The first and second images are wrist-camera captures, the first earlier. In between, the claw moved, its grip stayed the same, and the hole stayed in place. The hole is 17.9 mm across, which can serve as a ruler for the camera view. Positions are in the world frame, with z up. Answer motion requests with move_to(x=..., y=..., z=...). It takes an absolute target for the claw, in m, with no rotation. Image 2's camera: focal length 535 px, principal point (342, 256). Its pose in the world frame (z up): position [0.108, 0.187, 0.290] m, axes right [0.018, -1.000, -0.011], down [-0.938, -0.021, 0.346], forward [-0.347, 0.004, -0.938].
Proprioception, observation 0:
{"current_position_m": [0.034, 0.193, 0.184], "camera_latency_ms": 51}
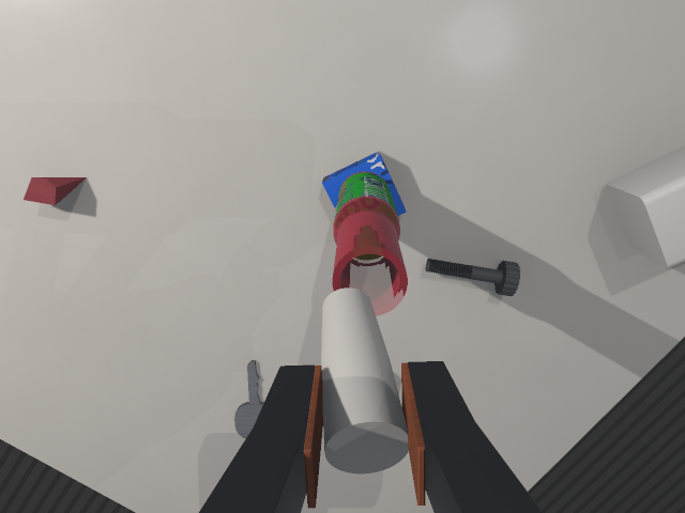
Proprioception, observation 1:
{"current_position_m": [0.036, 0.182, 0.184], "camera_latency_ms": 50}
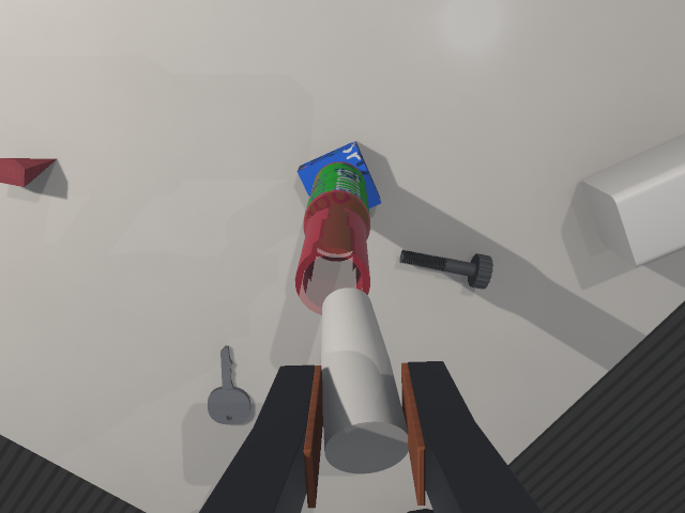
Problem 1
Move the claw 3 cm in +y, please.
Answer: move_to(x=0.036, y=0.212, z=0.184)
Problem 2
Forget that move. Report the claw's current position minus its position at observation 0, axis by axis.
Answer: [0.002, -0.011, 0.000]
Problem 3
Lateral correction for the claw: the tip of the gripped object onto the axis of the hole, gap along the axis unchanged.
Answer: move_to(x=0.038, y=0.186, z=0.184)
